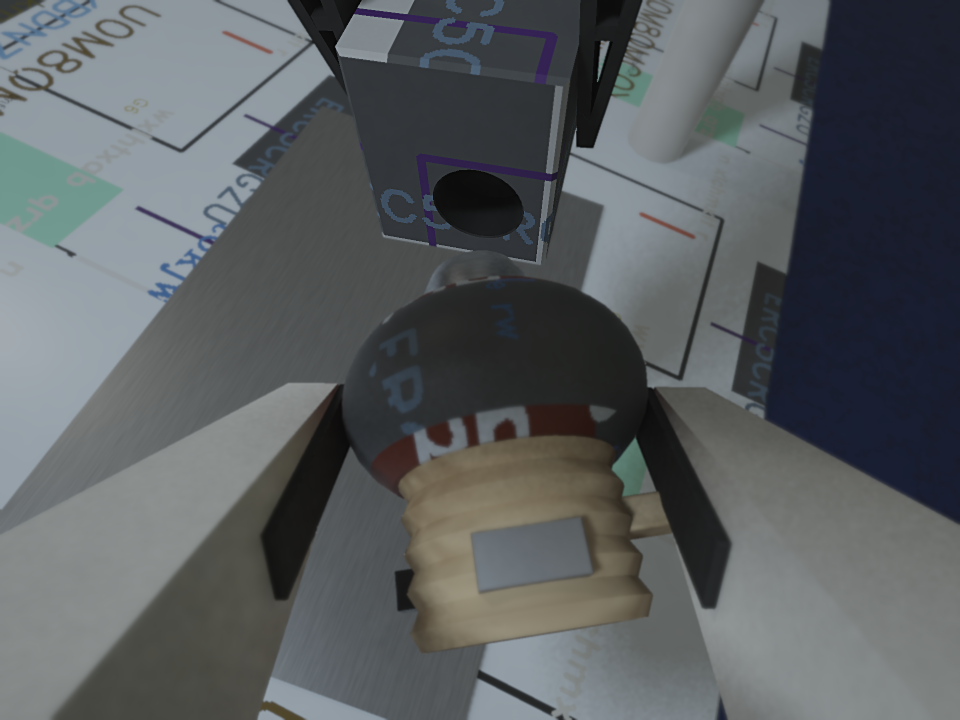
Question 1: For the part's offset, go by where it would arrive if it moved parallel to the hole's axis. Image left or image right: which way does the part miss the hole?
Image right

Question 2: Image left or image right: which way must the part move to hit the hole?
Image left

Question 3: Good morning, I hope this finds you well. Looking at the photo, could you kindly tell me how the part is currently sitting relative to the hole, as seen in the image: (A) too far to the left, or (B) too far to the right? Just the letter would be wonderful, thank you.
B

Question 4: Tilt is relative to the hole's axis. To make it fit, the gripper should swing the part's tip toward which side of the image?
Right

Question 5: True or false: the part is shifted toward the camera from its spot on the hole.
True

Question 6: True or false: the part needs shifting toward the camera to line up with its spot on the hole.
False
